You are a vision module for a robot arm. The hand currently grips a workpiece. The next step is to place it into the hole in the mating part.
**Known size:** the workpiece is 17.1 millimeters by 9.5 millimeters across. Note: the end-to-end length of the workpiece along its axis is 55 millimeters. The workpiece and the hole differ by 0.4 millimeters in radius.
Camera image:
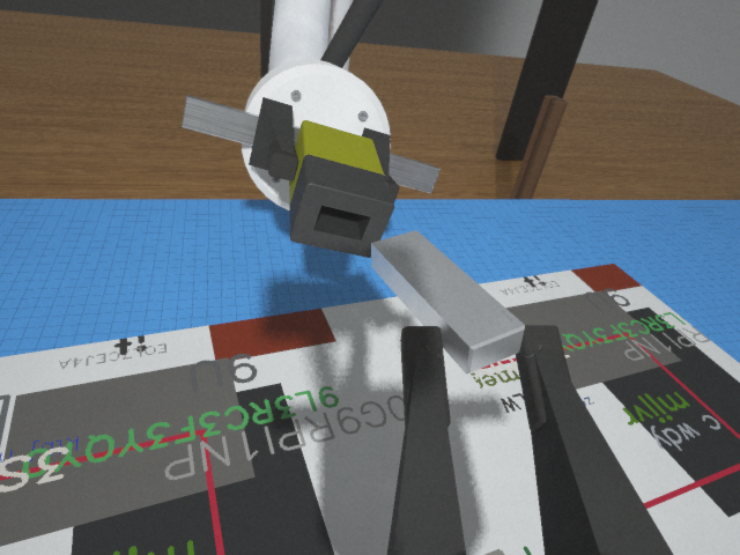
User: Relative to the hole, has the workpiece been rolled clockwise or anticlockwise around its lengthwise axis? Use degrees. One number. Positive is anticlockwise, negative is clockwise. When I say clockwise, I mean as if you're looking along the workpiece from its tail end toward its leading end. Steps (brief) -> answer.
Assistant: Across its leading end, its midline runs from x=372, y=253 to x=413, y=241
Matched to the hole, that would run from x=373, y=246 to x=411, y=248
So it's rolled about 20° anticlockwise
Final answer: +20
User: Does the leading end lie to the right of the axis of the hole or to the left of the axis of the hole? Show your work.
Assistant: Leading end at x=393, y=247, hole at x=342, y=223
Gap along the axis ≈ 13.0 mm
Pushed straight in, it lands at x=386, y=226
Its miss has a component of 43.2 px to the right
Scale that way ≈ 2.83 px/mm
Offset = 43.2 / 2.83 = 15.3 mm
Final answer: Right
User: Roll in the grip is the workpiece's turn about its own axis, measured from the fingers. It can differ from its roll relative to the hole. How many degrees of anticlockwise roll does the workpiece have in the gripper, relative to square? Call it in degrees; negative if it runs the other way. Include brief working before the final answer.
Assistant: Across its leading end, its midline runs from x=372, y=253 to x=413, y=241
Square in the fingers, that would run from x=372, y=252 to x=413, y=242
So it's rolled about 2° anticlockwise
Final answer: +2
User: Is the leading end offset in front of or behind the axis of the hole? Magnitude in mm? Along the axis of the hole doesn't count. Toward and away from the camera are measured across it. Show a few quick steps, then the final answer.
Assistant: Leading end at x=393, y=247, hole at x=342, y=223
Gap along the axis ≈ 13.0 mm
Pushed straight in, it lands at x=386, y=226
Its miss has a component of 12.6 px away from the viewer
Scale that way ≈ 2.36 px/mm
Offset = 12.6 / 2.36 = 5.3 mm
Final answer: 5.3 mm behind
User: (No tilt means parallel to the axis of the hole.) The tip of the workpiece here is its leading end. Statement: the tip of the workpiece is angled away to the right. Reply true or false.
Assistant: false
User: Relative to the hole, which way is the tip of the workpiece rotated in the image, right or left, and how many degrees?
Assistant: Left, 19 degrees
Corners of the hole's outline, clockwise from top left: x=321, y=205, x=370, y=217, x=361, y=240, x=313, y=230
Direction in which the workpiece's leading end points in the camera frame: [-0.44, -0.52, 0.73]
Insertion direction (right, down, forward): [-0.13, -0.63, 0.76]
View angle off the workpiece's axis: 42 deg
